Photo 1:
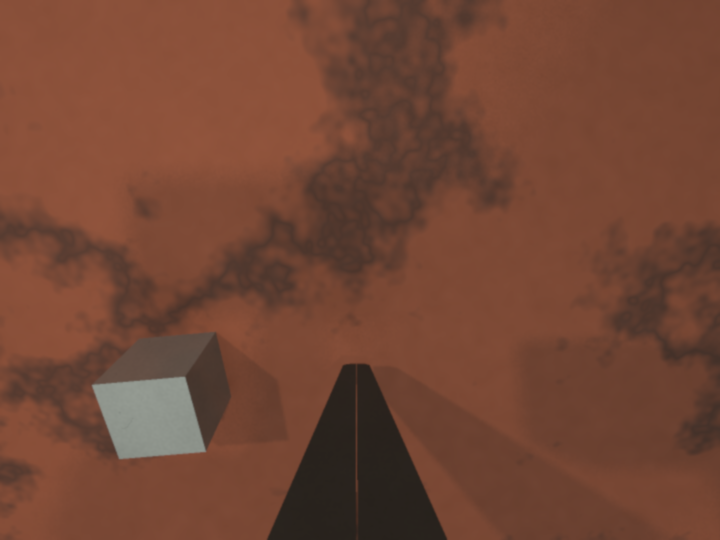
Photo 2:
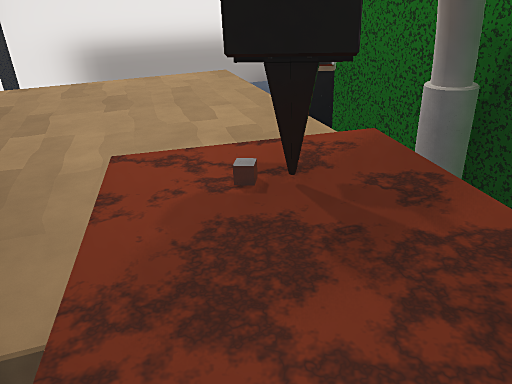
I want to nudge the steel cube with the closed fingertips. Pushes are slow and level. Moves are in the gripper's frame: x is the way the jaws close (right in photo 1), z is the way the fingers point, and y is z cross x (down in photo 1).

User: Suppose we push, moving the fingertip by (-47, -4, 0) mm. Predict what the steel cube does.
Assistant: It slides, and turns counterclockwise by about 35° (seen from above).

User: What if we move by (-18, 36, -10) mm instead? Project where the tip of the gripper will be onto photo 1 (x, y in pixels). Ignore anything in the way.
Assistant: (288, 508)

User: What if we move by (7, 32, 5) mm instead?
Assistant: (380, 454)

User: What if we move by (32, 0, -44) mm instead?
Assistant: (556, 527)
